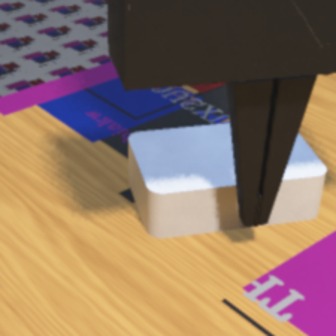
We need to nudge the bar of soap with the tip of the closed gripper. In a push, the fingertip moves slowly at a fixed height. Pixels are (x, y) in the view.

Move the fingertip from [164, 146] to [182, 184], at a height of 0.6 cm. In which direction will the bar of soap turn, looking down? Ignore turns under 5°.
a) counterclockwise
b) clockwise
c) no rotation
a
